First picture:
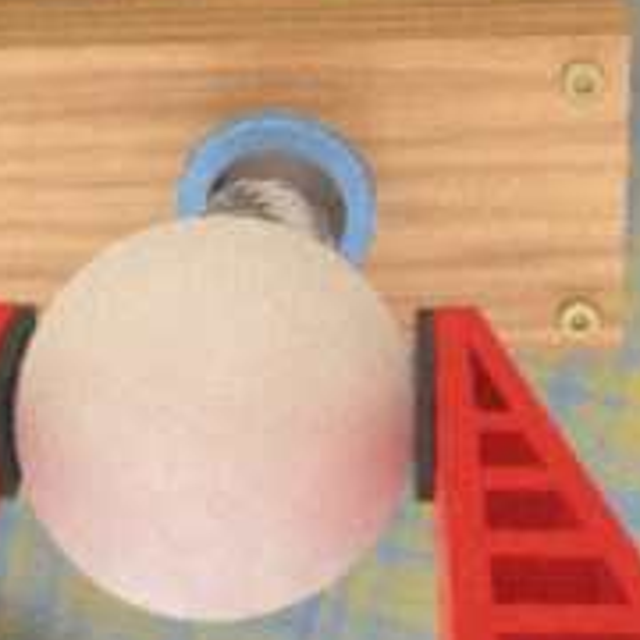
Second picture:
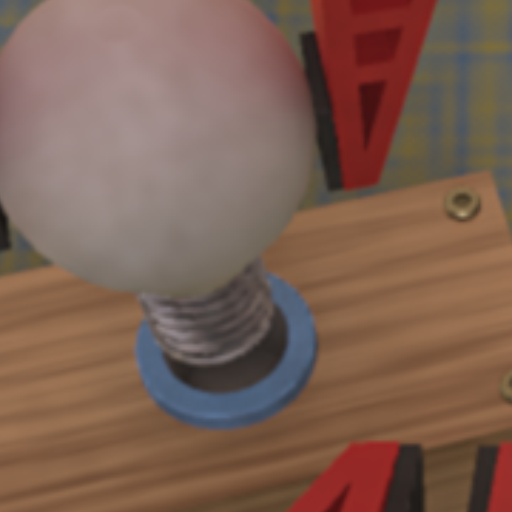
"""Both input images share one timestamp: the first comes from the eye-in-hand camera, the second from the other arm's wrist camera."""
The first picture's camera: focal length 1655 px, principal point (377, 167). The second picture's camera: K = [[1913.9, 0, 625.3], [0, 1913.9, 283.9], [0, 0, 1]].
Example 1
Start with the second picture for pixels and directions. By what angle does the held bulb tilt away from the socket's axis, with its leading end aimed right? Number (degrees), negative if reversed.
1
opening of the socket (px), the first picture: (275, 215)
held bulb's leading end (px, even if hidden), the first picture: (264, 241)
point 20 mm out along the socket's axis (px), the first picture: (261, 294)
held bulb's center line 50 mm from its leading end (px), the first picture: (201, 477)
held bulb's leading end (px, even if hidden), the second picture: (212, 315)
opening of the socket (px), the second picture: (225, 339)
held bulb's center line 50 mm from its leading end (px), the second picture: (132, 71)
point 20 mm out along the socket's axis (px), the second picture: (203, 257)
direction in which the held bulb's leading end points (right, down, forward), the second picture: [0.00, 0.56, 0.83]
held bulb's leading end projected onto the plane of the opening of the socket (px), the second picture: (219, 341)
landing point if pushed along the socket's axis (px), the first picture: (268, 216)
